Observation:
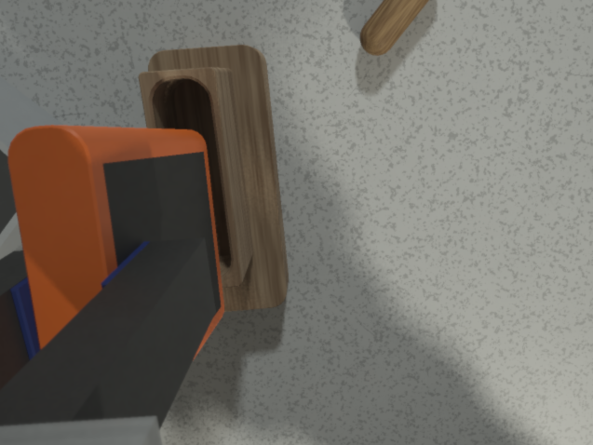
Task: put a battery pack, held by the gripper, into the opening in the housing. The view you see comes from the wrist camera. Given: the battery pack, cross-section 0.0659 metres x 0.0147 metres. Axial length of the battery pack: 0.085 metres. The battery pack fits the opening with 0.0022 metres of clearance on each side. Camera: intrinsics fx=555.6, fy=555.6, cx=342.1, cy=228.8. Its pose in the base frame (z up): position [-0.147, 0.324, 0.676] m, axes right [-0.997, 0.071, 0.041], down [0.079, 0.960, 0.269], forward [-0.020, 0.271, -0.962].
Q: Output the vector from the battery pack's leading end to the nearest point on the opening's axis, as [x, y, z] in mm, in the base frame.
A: [0.2, -13.6, 0.0]
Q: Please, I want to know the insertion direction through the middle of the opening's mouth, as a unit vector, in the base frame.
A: [0.00, 0.00, -1.00]
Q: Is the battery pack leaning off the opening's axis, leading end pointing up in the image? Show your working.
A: Leading end at (194, 229)
50 mm back along its center line: (140, 264)
If it were straight, that would be at (150, 284)
The difference has a component of 20.0 px up in the image
At about 3.84 px/mm, that's 20.0 / 3.84 = 5.2 mm
Its back end leans asin(5.2 / 50) = 6° that way, so its leading end points down in the image
Final answer: no
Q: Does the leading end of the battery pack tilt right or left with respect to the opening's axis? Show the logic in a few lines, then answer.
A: Leading end at (194, 229)
50 mm back along its center line: (140, 264)
If it were straight, that would be at (150, 284)
The difference has a component of 8.7 px left
At about 4.12 px/mm, that's 8.7 / 4.12 = 2.1 mm
Its back end leans asin(2.1 / 50) = 2° that way, so its leading end points right
Final answer: right
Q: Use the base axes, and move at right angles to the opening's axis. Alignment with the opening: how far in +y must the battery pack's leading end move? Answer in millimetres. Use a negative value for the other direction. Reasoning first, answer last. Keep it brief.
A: Move right ≈ -1.2 mm, along [-1.00, 0.07, 0.00]
Move down in the image ≈ -13.6 mm, along [0.07, 1.00, 0.00]
y: -1.2 × 0.07 + -13.6 × 1.0 = -13.7 mm
Final answer: -13.7
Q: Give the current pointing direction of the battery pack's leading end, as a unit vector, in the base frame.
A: [-0.03, 0.11, -0.99]
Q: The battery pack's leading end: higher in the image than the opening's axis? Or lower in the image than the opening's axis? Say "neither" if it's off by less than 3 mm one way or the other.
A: lower
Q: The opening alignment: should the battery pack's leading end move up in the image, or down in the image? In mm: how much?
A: 13.6 mm up
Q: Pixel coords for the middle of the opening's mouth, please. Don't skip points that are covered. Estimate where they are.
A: (192, 185)
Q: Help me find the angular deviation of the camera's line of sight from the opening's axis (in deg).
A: 17
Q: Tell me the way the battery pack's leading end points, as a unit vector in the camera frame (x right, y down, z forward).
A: [0.00, -0.17, 0.99]
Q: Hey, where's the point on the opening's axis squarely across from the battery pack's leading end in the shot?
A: (187, 189)
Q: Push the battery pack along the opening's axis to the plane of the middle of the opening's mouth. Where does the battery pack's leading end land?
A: (199, 223)
